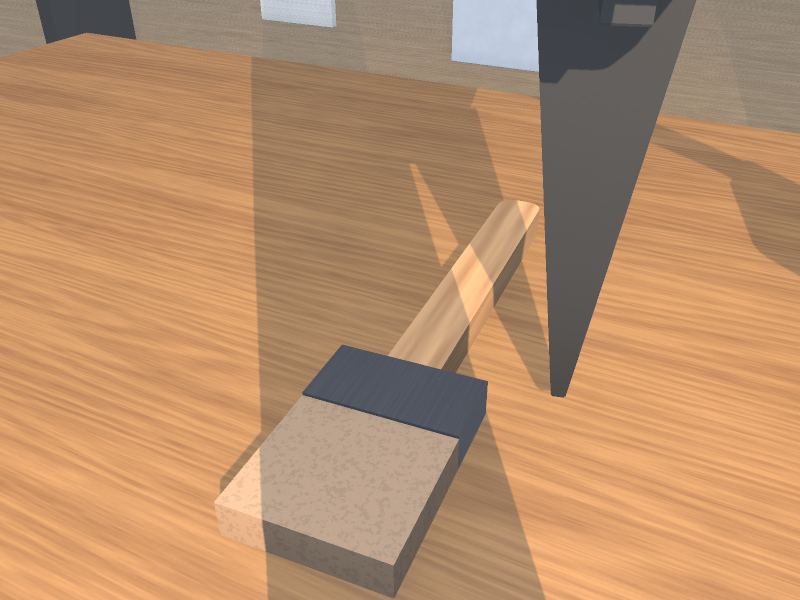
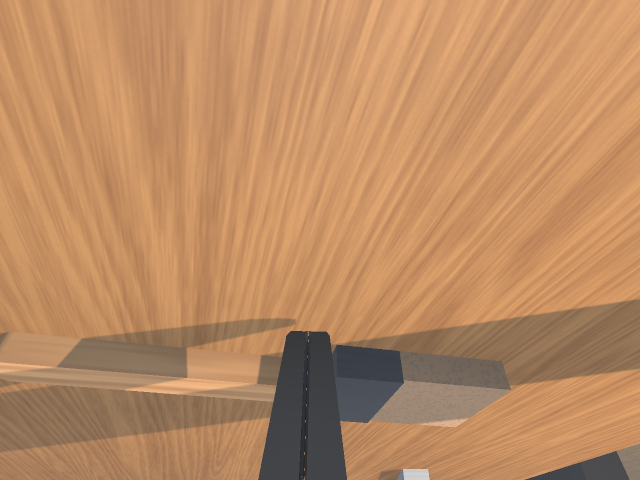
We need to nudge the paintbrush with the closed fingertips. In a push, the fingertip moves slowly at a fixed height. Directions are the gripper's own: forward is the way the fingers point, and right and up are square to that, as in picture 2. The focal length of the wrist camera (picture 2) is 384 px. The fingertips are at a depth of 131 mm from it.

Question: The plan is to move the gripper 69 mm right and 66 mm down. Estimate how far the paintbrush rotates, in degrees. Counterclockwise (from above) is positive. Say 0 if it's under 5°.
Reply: -15

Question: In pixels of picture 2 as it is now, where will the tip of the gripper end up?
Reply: [461, 403]

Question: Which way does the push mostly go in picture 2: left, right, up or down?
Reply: right

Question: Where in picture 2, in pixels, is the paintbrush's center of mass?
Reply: [310, 383]

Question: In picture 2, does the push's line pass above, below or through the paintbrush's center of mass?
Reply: Above it

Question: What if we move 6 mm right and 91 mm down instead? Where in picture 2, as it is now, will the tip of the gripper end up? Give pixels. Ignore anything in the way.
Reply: [325, 420]

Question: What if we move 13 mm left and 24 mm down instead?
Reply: [276, 364]
